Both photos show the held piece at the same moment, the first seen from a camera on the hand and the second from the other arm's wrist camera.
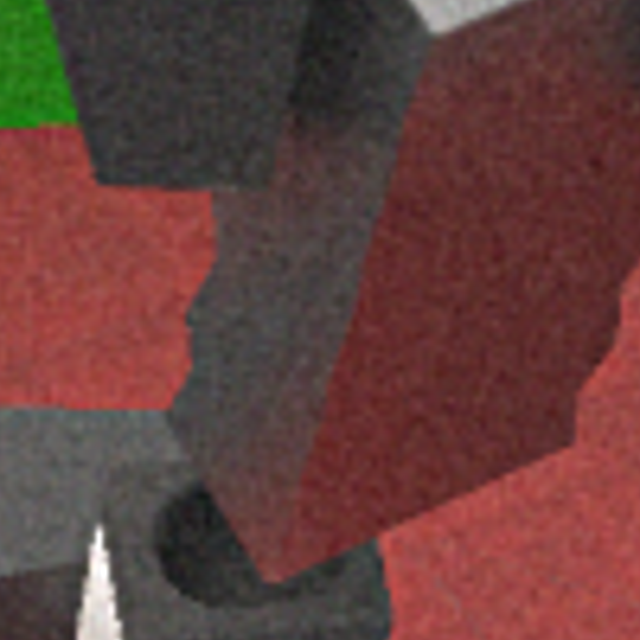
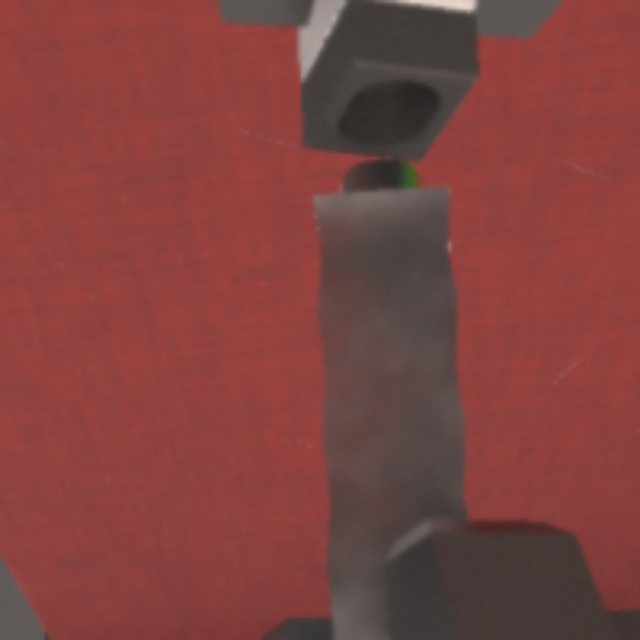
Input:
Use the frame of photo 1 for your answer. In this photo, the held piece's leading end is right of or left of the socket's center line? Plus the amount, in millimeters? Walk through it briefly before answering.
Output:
Tip at [353, 482], socket at [252, 540]
Gap along the axis ≈ 3.9 mm
Pushed straight in, it lands at [343, 515]
Its miss has a component of 79.6 px right
Scale that way ≈ 17.7 px/mm
Offset = 79.6 / 17.7 = 4.5 mm
Final answer: 4.5 mm right
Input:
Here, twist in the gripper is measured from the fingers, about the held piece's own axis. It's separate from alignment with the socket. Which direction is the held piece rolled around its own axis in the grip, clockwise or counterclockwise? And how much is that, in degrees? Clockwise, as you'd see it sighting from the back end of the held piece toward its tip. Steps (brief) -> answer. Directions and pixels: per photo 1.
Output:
Across its tip, its midline runs from [322, 434] to [384, 531]
Square in the fingers, that would run from [350, 428] to [357, 536]
So it's rolled about 28° counterclockwise
Final answer: 28 degrees counterclockwise
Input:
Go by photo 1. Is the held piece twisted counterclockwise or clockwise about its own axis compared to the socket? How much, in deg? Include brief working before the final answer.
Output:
Across its tip, its midline runs from [322, 434] to [384, 531]
Matched to the socket, that would run from [342, 429] to [364, 536]
So it's rolled about 20° counterclockwise
Final answer: 20 degrees counterclockwise
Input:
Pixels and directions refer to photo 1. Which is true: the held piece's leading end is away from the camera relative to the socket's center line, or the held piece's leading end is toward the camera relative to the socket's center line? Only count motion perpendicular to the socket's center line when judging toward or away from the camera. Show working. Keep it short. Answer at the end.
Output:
Photo 1: tip at [353, 482], socket at [252, 540]
Photo 2: tip at [381, 187], socket at [388, 116]
Let g be the gap along the axis, d the offset away from photo 1's camera, and s the offset to the right in photo 1
s ≈ 4.5 mm
In photo 1 it looks 4.6 mm out along the axis: 0.48 g + 0.88 d - 0.02 s = 4.6
In photo 2 it looks 6.2 mm out along the axis: 0.85 g + 0.37 d + 0.37 s = 6.2
Solving: g = 4.0 mm, d = 3.2 mm
Final answer: away
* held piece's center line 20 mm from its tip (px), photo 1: [413, 293]
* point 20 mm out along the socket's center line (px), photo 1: [302, 358]
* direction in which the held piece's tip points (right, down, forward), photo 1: [-0.11, 0.37, 0.92]
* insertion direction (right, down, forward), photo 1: [-0.11, 0.37, 0.92]
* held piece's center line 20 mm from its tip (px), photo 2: [392, 392]
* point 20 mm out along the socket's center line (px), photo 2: [399, 323]
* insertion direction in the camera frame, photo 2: [-0.01, -0.93, 0.38]
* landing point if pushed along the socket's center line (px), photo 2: [380, 149]
